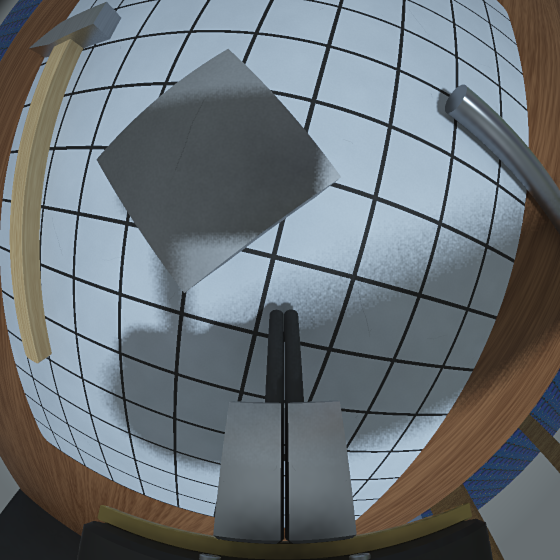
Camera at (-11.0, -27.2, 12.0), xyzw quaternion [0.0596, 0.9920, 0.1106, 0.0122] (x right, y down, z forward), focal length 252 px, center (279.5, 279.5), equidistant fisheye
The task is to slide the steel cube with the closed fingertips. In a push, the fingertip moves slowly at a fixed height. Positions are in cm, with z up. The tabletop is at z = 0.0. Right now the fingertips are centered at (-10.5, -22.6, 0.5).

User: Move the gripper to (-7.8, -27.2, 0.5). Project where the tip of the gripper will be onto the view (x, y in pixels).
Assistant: (213, 232)

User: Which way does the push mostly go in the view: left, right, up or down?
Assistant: up

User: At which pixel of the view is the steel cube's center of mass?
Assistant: (222, 175)

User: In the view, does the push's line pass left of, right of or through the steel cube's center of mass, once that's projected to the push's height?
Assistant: Left of it

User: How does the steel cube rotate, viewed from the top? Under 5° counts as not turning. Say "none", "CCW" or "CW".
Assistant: CW

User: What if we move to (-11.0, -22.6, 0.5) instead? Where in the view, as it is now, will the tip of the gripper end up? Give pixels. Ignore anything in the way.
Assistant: (293, 319)

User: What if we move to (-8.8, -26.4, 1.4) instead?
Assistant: (235, 247)

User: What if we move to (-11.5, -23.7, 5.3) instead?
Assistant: (315, 341)
